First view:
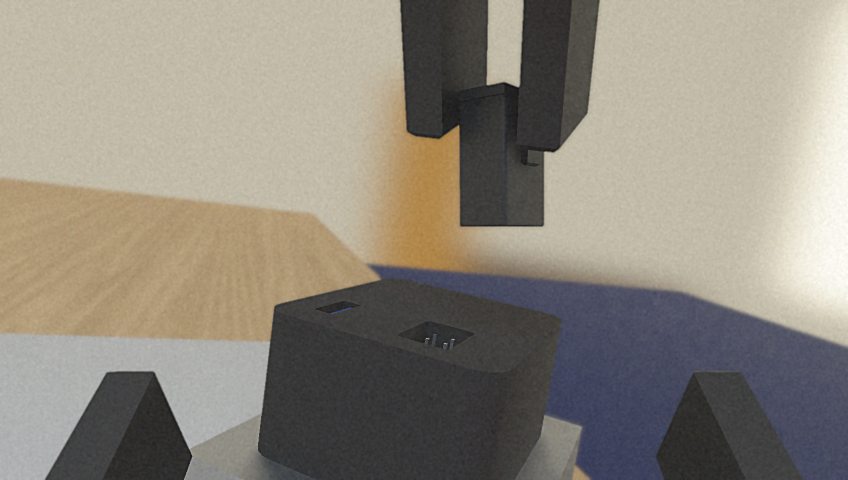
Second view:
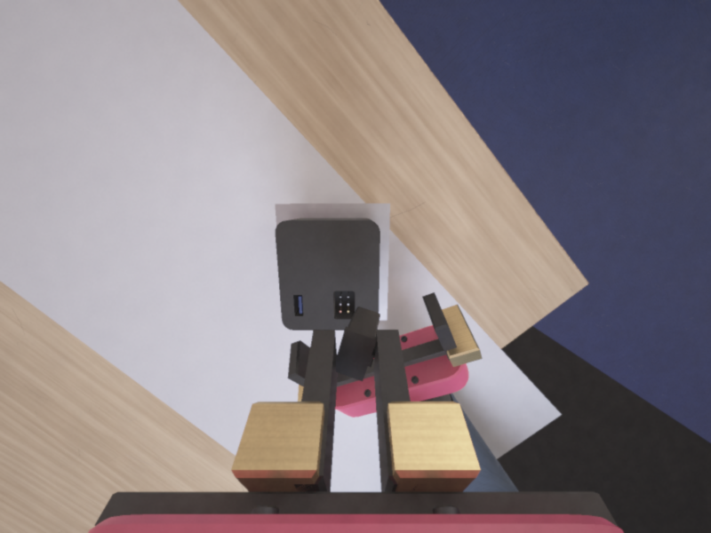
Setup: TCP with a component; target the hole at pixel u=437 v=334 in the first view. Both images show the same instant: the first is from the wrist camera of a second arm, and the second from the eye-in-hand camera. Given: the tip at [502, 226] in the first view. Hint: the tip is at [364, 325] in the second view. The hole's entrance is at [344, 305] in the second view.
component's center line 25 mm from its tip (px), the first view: [502, 100]
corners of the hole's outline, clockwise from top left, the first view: [395, 335], [428, 320], [476, 333], [448, 350]
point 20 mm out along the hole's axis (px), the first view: [452, 240]
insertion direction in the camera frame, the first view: [-0.15, 0.98, 0.12]
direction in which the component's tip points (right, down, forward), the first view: [0.00, 1.00, 0.02]
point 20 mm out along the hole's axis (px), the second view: [342, 321]
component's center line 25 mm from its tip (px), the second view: [354, 354]
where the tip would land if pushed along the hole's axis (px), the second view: [362, 304]
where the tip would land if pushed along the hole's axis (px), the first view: [483, 346]
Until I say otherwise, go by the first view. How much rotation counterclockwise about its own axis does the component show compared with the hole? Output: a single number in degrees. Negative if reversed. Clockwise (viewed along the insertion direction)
-16
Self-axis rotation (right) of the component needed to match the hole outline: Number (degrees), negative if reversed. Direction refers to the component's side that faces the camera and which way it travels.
16
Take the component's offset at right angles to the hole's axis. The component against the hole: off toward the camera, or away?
toward the camera
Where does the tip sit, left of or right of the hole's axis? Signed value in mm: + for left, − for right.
-9.6
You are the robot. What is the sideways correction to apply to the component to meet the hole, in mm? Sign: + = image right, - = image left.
-9.6 mm
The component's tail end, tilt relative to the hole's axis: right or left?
left
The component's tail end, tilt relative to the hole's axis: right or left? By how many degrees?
left, 9 degrees
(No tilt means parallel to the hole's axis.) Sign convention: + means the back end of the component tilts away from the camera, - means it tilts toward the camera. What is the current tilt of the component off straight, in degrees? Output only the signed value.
+5
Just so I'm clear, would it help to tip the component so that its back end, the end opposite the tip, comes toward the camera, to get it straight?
Yes
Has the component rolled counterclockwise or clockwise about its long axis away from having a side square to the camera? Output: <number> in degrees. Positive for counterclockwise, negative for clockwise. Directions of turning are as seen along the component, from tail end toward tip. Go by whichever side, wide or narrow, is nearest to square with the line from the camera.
-32
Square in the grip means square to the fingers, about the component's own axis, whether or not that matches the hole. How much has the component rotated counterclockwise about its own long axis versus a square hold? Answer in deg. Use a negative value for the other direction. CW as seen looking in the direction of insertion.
-16
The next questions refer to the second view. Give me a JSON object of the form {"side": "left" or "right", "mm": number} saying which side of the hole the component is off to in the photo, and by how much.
{"side": "right", "mm": 10.0}
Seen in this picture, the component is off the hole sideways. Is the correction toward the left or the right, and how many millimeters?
Toward the left, 10.0 mm
